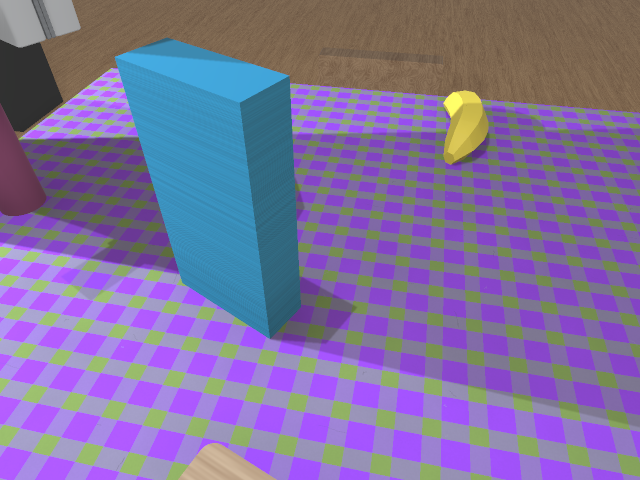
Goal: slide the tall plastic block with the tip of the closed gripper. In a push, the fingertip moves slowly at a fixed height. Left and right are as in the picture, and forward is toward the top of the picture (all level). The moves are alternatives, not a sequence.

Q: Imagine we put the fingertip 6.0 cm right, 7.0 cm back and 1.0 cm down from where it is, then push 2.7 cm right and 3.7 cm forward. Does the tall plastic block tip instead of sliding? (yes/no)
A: yes

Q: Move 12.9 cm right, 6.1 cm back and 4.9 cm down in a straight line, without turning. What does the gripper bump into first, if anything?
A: The tall plastic block
